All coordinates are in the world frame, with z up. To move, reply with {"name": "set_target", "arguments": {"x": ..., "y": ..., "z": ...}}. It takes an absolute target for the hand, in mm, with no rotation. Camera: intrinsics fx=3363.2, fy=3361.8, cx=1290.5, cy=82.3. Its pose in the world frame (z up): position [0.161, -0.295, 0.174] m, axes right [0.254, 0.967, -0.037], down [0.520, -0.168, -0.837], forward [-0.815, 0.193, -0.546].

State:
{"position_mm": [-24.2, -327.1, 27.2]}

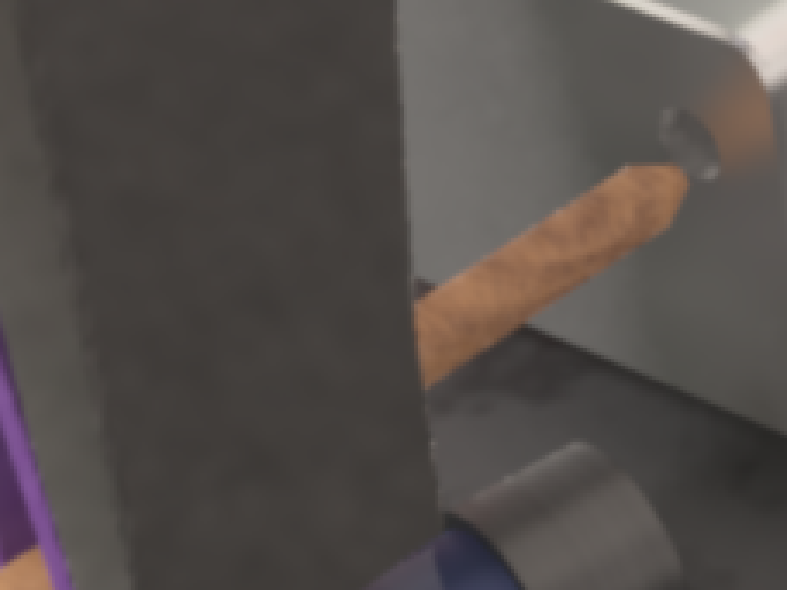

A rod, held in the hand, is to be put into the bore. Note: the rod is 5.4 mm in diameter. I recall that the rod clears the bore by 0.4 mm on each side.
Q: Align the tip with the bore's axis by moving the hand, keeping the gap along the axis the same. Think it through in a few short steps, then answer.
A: Now at [-24.2, -327.1, 27.2]
Move by [0.5, 0.5, 2.7]
x: -24.2 + 0.5 = -23.7
y: -327.1 + 0.5 = -326.6
z: 27.2 + 2.7 = 29.9
Answer: {"name": "set_target", "arguments": {"x": -23.7, "y": -326.6, "z": 29.9}}

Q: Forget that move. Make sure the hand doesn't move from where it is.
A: {"name": "set_target", "arguments": {"x": -24.2, "y": -327.1, "z": 27.2}}
